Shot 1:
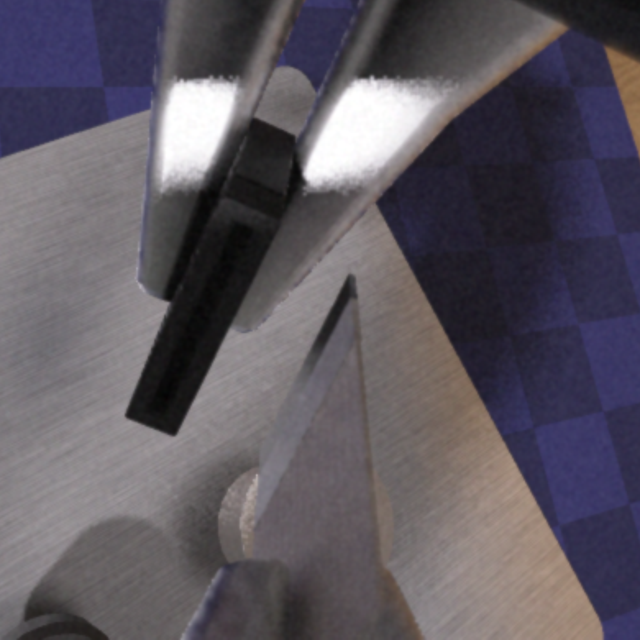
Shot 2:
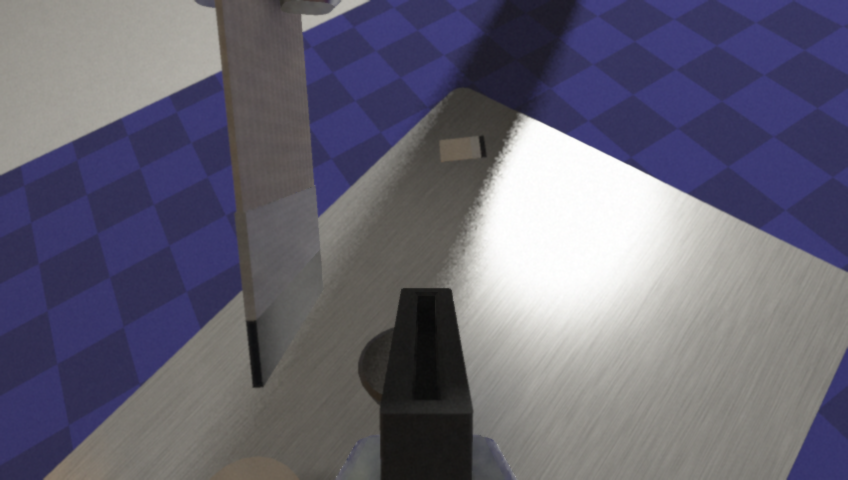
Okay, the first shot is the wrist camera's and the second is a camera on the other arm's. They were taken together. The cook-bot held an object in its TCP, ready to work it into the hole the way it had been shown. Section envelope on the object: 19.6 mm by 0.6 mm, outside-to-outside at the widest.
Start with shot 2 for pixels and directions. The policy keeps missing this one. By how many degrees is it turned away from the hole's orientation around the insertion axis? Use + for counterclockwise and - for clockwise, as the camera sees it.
2°
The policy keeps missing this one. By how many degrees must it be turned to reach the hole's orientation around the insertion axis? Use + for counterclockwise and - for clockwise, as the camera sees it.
-2°
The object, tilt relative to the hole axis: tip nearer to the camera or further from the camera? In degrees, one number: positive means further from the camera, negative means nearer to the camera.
0
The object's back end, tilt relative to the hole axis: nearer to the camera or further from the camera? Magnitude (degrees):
0°
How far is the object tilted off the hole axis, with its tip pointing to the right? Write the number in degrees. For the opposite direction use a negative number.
+2
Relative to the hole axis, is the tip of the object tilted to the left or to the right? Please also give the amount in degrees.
right, 2°
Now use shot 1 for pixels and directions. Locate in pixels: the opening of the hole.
(197, 325)
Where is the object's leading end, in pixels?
(305, 366)
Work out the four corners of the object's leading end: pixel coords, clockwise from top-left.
(347, 275), (354, 277), (267, 447), (261, 445)
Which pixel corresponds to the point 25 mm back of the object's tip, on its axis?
(301, 613)
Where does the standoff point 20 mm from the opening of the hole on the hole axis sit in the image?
(145, 488)
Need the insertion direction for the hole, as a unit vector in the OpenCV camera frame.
[0.04, -0.41, 0.91]
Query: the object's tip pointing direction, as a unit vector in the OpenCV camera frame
[0.01, -0.43, 0.90]
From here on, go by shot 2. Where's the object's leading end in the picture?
(297, 326)
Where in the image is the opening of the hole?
(426, 331)
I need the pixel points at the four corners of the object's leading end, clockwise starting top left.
(316, 290), (322, 290), (264, 385), (254, 386)
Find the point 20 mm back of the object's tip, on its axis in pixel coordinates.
(273, 52)
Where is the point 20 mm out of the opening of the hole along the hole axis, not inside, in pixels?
(426, 65)
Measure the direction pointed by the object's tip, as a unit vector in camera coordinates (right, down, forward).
[0.04, 0.99, 0.17]
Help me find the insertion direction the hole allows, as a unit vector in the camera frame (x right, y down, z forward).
[0.00, 0.99, 0.17]
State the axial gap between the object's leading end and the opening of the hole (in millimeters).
0.8 mm
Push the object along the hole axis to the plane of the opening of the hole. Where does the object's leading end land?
(297, 335)
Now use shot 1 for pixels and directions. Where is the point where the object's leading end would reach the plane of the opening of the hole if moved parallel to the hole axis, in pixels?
(305, 361)
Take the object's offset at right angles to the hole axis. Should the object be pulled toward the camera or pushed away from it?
pulled
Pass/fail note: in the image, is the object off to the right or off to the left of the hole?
Off to the right
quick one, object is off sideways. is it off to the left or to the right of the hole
to the right
